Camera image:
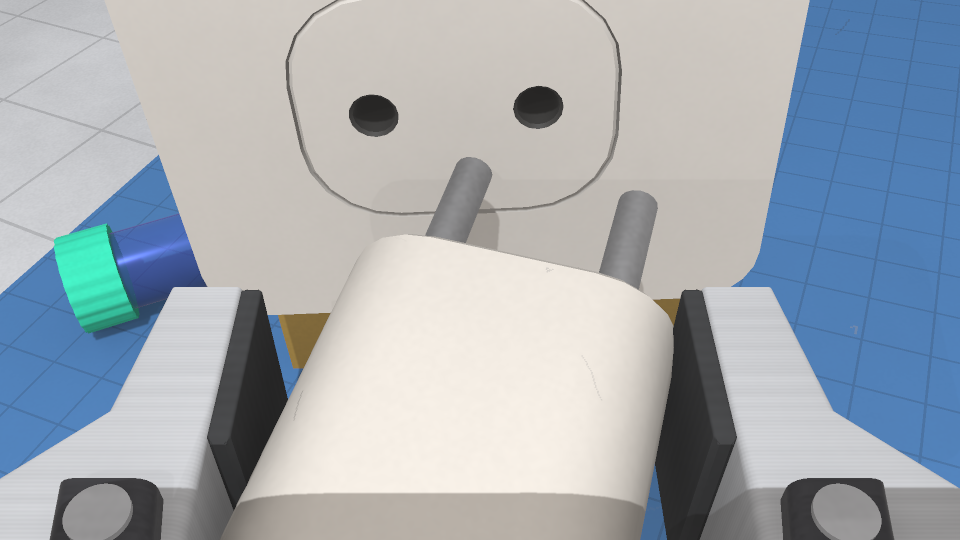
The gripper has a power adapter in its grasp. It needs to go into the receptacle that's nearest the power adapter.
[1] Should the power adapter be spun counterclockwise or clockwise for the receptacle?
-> Counterclockwise
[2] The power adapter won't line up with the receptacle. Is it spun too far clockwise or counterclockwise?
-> It's spun 4° too far clockwise.
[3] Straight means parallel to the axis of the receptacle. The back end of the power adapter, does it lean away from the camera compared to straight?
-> Yes
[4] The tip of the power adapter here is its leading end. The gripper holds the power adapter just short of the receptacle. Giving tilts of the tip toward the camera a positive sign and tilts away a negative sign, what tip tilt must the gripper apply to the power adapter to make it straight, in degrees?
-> -8°
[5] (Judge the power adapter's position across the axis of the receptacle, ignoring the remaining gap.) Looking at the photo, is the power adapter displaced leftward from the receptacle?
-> No
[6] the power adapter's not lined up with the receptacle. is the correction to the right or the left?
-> to the left
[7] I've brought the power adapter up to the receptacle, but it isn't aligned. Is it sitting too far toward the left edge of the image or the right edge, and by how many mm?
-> The right edge, 11.1 mm
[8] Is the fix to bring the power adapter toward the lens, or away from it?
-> Toward the lens, 5.8 mm.
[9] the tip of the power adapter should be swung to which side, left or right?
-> left
